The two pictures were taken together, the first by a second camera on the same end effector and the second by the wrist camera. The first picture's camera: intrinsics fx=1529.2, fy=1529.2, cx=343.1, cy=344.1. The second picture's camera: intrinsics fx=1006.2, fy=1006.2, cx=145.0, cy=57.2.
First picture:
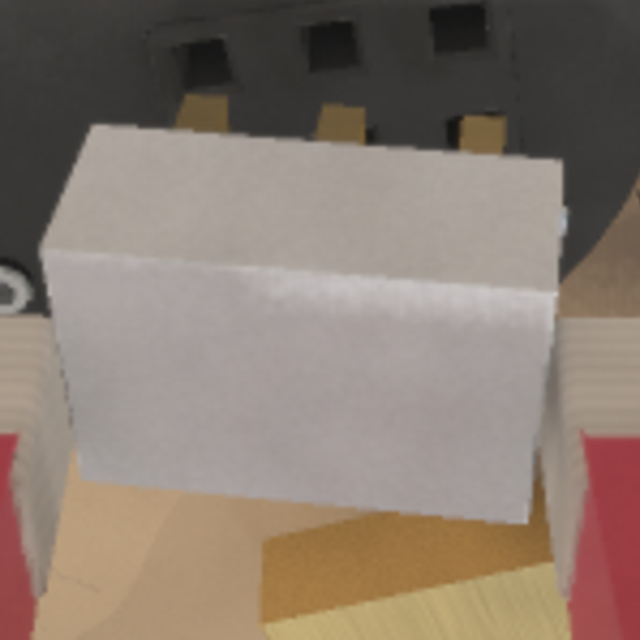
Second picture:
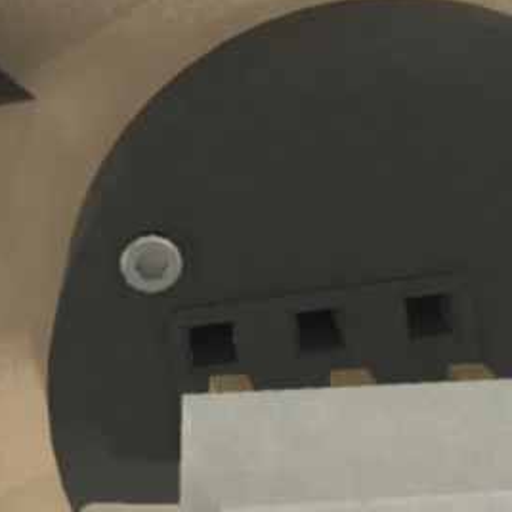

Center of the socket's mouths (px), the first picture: (340, 105)
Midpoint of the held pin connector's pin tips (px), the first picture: (344, 179)
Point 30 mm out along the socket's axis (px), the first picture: (338, 313)
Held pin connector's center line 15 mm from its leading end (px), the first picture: (320, 289)
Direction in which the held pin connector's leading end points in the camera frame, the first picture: [0.13, -0.68, 0.72]
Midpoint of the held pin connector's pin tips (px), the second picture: (344, 442)
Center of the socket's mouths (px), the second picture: (328, 383)
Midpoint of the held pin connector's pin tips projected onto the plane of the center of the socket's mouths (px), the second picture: (324, 382)
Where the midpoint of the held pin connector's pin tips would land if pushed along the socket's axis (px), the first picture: (344, 106)
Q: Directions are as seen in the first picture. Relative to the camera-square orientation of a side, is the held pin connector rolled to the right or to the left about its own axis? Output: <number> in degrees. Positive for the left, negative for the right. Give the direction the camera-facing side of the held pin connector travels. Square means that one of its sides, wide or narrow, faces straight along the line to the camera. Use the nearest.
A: +10
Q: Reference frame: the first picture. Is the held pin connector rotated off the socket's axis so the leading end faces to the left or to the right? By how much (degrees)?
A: 7° right
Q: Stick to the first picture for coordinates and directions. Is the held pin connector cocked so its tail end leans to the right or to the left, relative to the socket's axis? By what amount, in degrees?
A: 7° left
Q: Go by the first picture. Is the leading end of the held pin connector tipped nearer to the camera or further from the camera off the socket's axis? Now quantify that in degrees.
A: 1° nearer
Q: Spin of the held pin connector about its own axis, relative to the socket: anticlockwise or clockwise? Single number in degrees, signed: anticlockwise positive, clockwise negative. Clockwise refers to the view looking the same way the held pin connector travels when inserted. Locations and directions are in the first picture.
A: -9
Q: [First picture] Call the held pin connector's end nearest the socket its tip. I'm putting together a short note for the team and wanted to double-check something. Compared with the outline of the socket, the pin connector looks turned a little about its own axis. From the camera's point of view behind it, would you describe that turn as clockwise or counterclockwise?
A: Clockwise
